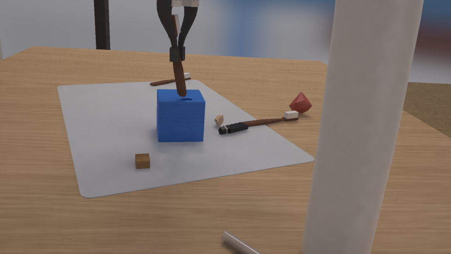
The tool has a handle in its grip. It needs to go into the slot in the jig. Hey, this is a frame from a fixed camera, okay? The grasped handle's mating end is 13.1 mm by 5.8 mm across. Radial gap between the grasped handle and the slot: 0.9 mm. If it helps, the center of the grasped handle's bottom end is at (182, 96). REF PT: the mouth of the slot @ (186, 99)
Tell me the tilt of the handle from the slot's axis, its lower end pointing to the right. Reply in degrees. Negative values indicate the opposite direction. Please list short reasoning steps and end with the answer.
Lower end at (182, 96)
30 mm back along its center line: (179, 74)
If it were straight, that would be at (183, 73)
The difference has a component of 4.2 px to the left
At about 0.81 px/mm, that's 4.2 / 0.81 = 5.2 mm
Its top leans asin(5.2 / 30) = 10° that way, so its lower end points to the right
So: 10

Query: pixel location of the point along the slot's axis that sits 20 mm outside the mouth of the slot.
(187, 84)

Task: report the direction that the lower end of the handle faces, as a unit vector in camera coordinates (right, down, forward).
[0.09, 0.86, 0.50]

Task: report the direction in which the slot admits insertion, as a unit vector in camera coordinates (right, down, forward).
[-0.07, 0.93, 0.35]

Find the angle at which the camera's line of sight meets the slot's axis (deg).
73°

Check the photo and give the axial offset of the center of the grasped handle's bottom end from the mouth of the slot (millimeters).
4.2 mm

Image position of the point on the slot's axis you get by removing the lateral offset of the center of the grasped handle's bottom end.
(187, 96)
